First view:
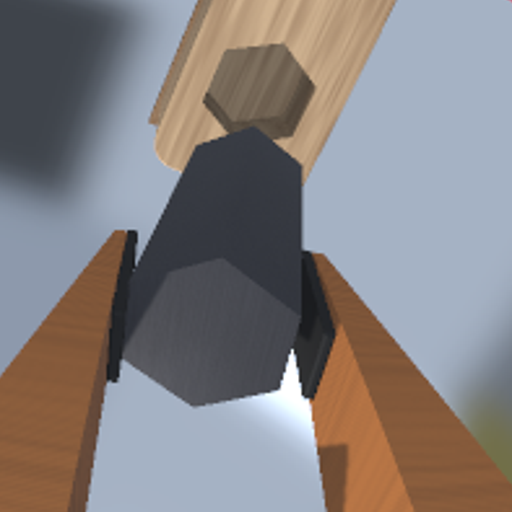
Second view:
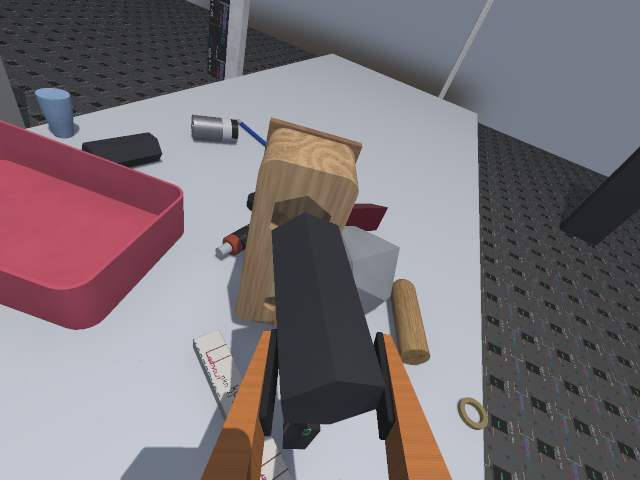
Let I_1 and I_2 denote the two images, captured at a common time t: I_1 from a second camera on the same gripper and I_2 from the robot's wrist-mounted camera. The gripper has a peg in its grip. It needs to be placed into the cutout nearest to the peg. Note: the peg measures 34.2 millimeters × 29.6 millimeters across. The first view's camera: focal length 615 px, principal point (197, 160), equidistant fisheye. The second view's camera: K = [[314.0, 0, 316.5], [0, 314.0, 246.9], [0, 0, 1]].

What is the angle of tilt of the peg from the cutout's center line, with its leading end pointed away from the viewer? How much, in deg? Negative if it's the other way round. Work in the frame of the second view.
-1

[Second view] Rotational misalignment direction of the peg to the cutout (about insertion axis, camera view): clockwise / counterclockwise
counterclockwise

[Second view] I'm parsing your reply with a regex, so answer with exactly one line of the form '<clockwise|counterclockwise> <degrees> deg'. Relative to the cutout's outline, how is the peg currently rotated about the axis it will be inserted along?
counterclockwise 14 deg

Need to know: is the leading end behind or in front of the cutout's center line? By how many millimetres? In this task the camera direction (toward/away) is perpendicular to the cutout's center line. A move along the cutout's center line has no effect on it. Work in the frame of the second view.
16 mm in front

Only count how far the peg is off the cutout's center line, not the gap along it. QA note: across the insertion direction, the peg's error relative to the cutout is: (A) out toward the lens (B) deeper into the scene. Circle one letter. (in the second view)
A

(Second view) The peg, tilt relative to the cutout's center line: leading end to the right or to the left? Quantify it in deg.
10° left

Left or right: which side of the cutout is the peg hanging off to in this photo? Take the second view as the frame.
right
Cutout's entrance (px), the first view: (259, 94)
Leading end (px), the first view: (243, 183)
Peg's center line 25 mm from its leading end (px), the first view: (234, 222)
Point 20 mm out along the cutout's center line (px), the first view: (266, 115)
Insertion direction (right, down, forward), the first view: [0.00, -0.40, 0.92]
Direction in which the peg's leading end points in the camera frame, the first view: [0.16, -0.35, 0.92]
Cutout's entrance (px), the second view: (299, 222)
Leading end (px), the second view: (305, 241)
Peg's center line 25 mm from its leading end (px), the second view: (312, 283)
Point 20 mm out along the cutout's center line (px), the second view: (297, 245)
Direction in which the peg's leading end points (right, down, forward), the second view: [-0.14, -0.69, 0.71]
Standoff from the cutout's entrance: 35 mm
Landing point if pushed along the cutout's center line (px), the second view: (308, 199)
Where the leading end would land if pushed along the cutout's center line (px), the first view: (236, 137)

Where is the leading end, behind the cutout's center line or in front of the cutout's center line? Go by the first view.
Behind

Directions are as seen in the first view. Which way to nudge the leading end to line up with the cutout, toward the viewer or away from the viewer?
Toward
